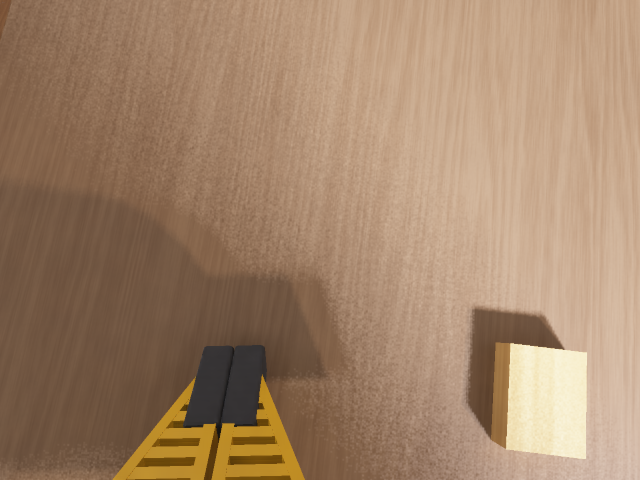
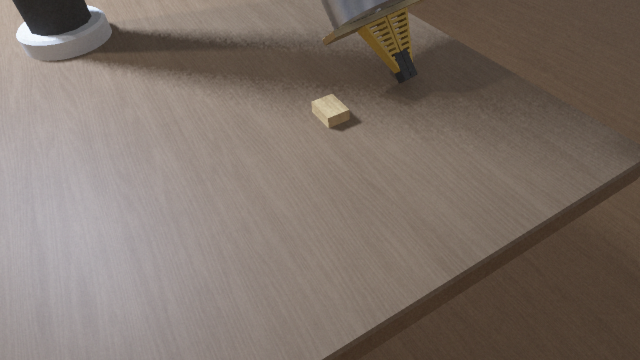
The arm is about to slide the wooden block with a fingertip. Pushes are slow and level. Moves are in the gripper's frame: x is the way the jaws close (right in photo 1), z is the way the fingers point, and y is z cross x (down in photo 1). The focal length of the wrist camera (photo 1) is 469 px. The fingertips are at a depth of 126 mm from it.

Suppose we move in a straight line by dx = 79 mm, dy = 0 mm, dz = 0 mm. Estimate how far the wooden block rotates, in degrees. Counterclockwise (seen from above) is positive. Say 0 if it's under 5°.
-22

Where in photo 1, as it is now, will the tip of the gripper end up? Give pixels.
[529, 352]

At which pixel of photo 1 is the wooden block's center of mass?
[537, 397]

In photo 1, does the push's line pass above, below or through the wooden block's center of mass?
Above it

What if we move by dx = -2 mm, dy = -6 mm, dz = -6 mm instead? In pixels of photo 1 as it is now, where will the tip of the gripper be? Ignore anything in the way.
[224, 358]
